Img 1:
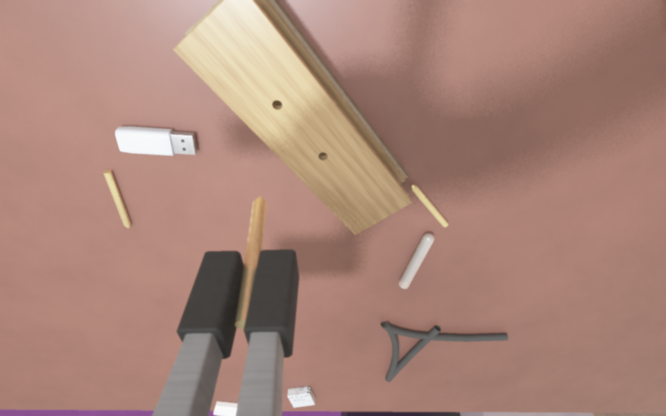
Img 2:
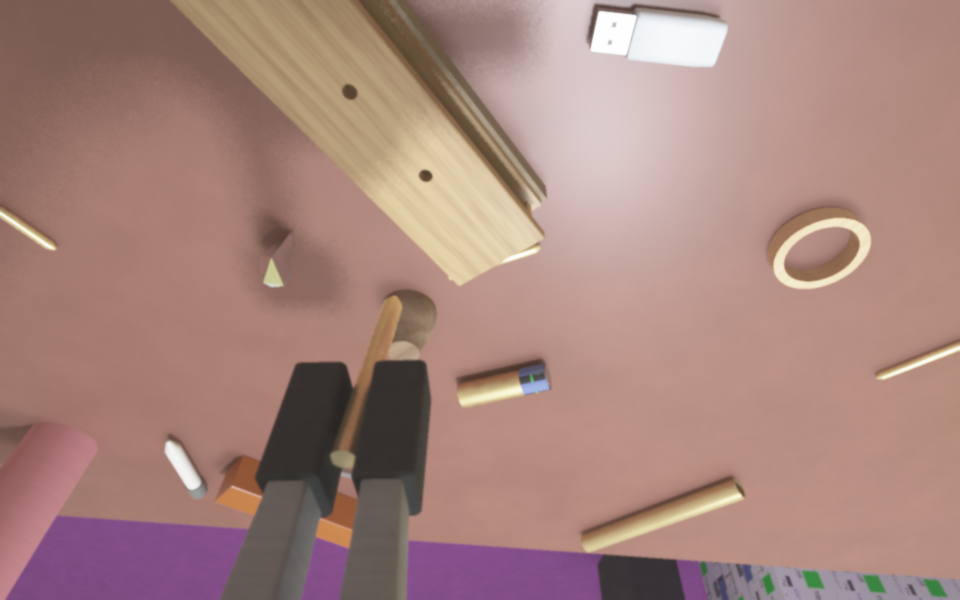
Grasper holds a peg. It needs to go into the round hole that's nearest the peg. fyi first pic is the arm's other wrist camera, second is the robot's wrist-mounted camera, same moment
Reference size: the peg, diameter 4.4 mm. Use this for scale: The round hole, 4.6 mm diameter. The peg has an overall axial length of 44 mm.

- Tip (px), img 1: [260, 198]
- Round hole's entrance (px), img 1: [277, 105]
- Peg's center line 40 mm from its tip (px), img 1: [246, 309]
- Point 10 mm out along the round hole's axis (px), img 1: [275, 114]
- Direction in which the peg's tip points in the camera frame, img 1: [-0.06, -0.69, 0.72]
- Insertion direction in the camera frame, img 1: [-0.04, -0.61, 0.79]
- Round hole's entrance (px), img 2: [425, 175]
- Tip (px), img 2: [394, 298]
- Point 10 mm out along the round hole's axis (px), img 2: [422, 192]
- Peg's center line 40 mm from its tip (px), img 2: [349, 439]
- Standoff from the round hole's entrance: 64.6 mm
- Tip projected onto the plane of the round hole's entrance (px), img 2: [425, 161]
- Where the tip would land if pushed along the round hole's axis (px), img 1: [277, 115]

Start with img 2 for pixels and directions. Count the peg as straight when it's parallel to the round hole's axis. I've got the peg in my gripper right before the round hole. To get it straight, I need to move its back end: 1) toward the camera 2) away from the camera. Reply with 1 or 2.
2

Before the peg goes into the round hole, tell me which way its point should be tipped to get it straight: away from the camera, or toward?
Toward

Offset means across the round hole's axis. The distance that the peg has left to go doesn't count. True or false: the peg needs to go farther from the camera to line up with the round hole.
True

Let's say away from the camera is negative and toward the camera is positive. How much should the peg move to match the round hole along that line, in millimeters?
-5.1 mm

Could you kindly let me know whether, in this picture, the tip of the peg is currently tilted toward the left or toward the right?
The tip is tilted toward the right.

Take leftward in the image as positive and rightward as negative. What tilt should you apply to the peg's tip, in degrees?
3°
